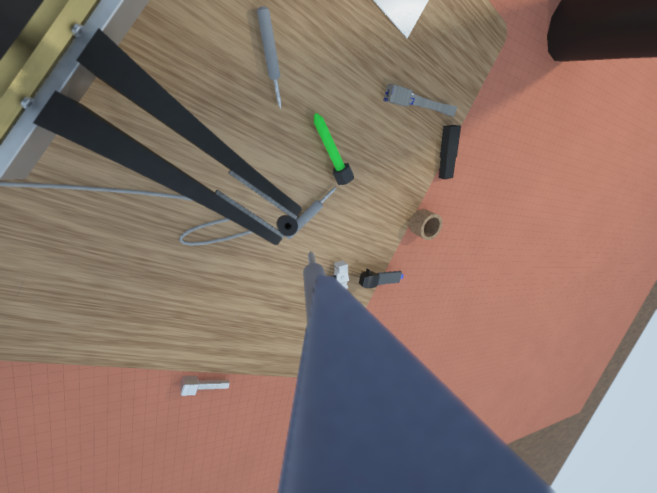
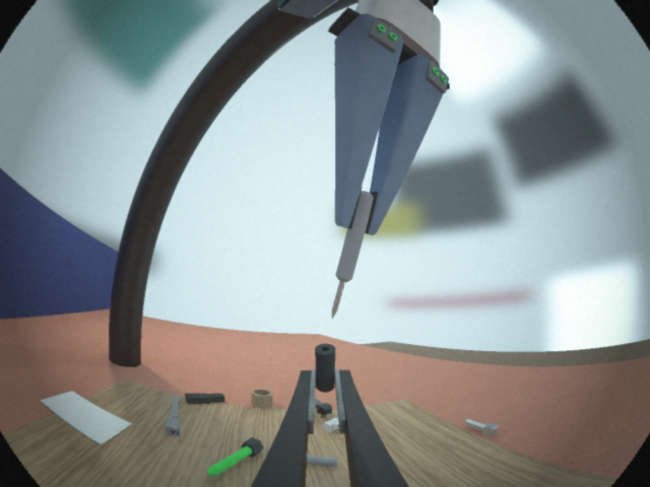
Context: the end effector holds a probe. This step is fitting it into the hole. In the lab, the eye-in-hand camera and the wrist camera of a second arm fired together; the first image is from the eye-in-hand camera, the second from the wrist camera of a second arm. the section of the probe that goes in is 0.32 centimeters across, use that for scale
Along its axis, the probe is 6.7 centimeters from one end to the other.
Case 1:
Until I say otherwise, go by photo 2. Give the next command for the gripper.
Swing the probe's tail end 14.3° left and 5.7° towards the camera, pivoting on its leading end. Move the probe 3 mm left and 15 mm towards the camera. Then guide it straight in.
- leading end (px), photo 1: [310, 251]
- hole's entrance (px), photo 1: [288, 226]
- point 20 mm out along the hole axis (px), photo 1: [291, 229]
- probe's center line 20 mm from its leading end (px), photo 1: [313, 269]
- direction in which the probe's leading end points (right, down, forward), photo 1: [-0.10, -0.37, 0.92]
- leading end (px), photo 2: [332, 318]
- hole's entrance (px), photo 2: [325, 348]
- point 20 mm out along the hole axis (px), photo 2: [325, 312]
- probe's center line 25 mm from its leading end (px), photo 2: [344, 273]
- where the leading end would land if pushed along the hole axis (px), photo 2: [331, 333]
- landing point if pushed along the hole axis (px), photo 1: [308, 249]
